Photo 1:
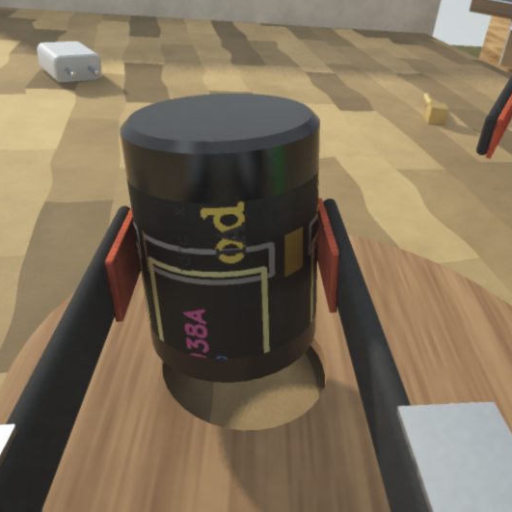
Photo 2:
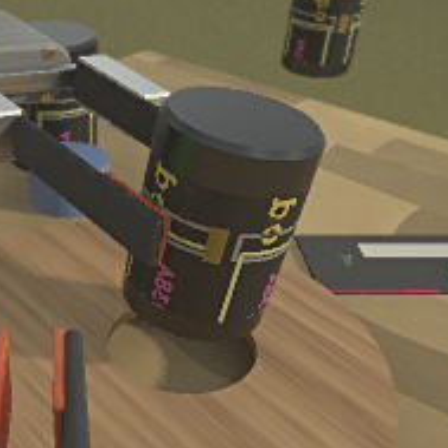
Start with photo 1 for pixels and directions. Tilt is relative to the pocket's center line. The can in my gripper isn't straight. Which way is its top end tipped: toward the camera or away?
Away from the camera.
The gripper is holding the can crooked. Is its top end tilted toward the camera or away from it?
away
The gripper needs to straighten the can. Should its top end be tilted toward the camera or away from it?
toward
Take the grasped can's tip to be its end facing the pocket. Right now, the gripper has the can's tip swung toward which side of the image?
Right
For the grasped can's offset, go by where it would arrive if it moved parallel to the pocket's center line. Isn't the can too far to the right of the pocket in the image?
No
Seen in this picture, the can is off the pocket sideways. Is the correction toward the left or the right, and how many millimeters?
Toward the right, 4 mm
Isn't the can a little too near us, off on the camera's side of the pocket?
Yes
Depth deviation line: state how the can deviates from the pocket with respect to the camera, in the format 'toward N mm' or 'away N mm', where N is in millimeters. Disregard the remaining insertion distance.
toward 3 mm
